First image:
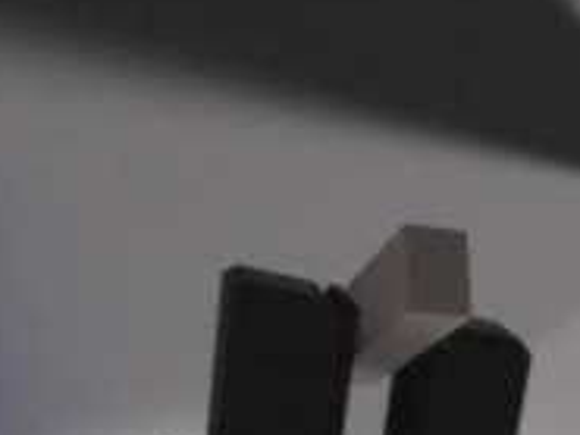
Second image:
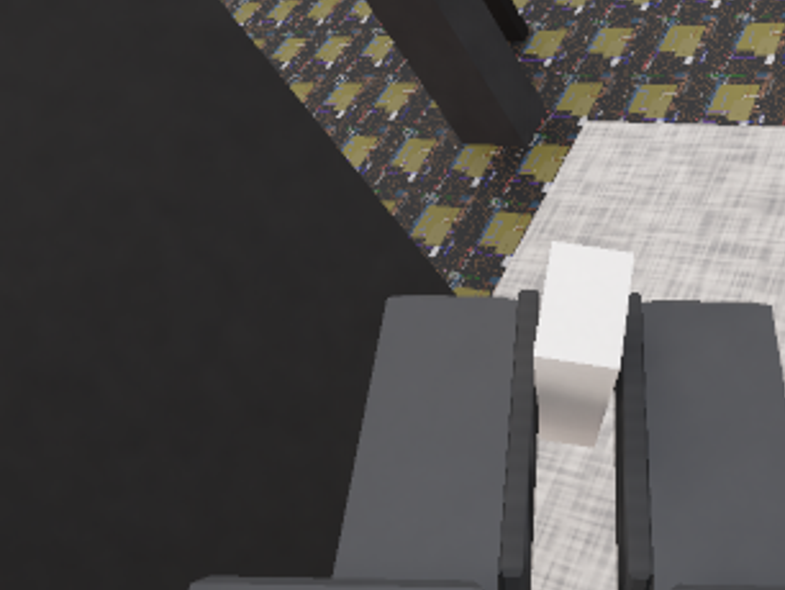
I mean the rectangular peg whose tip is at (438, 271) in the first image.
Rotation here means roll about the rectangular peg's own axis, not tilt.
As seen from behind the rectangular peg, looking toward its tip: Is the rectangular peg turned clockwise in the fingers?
yes
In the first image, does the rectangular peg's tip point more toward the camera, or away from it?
toward
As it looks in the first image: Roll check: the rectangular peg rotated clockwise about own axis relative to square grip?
no
